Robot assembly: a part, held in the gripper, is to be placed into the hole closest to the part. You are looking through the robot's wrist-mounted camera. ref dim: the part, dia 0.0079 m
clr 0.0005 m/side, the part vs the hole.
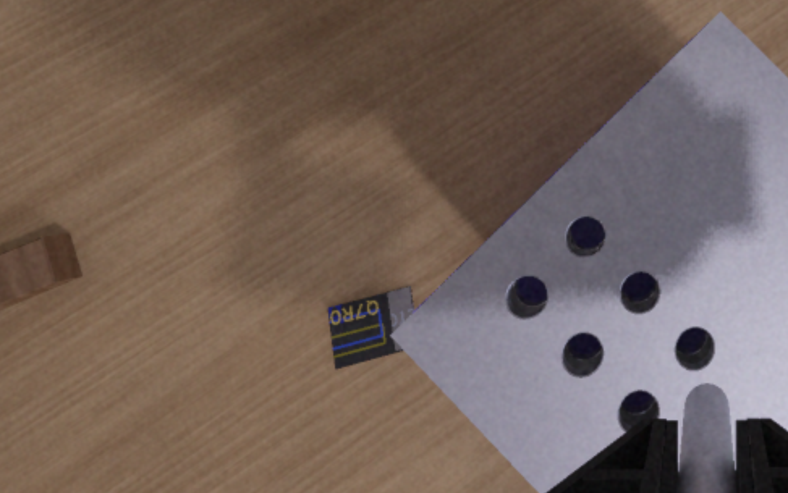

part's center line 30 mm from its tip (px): (706, 485)
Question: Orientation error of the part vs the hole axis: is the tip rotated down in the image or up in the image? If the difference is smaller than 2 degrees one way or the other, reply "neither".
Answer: neither
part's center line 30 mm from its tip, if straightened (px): (734, 481)
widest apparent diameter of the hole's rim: 42 px
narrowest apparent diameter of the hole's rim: 38 px
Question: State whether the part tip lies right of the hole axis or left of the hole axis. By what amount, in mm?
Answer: left, 2 mm
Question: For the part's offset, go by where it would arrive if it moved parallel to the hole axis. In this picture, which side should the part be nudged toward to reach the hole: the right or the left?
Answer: It should be nudged toward the right.
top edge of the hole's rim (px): (695, 328)
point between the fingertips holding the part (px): (706, 455)
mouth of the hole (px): (694, 348)
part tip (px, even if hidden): (706, 406)
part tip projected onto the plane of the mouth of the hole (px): (685, 350)
